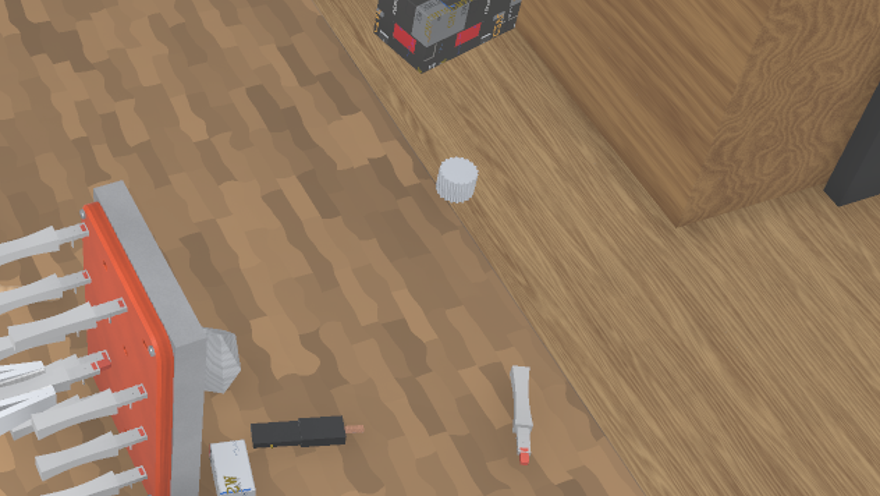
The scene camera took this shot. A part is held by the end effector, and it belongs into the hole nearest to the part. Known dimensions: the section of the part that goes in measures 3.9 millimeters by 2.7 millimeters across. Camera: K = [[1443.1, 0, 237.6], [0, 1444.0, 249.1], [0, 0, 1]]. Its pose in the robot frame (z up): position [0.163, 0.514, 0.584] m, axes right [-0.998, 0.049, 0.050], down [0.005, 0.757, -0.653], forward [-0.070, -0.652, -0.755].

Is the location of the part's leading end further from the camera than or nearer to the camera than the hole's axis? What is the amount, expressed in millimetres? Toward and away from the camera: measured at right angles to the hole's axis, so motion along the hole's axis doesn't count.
Unclear from this view: somewhere between 12.0 mm nearer and 0.0 mm. I'd look again from closer, or from another side.
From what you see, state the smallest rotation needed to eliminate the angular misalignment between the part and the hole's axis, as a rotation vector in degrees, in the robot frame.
[0, 1, -1]
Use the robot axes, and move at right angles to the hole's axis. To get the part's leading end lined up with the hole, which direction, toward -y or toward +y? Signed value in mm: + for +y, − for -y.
-3.1
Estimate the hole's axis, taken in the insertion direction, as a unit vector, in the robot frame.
[-0.93, -0.36, 0.00]
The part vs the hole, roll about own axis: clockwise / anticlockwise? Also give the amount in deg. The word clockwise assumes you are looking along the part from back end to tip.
Unclear from this view: somewhere between 41° clockwise and 31° anticlockwise. A closer look or another angle would help.
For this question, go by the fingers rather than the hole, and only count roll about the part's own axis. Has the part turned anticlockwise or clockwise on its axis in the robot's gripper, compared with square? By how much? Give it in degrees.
Unclear from this view: somewhere between 9° clockwise and 63° anticlockwise. A closer look or another angle would help.
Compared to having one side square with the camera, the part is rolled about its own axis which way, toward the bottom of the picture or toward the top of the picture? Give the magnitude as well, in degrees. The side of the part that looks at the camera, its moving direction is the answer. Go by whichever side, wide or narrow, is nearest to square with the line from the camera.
Can't tell exactly from this view: probably between 87° up and 15° up. I'd look again from closer, or from another side.
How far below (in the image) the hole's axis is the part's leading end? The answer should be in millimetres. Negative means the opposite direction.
2.8
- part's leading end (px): (109, 362)
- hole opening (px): (125, 350)
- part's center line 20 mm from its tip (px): (66, 377)
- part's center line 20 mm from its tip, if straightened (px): (65, 377)
